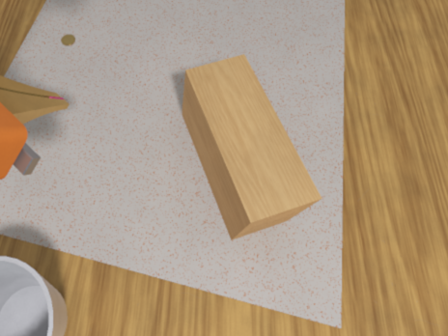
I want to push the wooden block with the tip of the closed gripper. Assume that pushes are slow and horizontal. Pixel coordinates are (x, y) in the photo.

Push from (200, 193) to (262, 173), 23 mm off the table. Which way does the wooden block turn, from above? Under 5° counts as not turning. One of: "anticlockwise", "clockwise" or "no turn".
anticlockwise
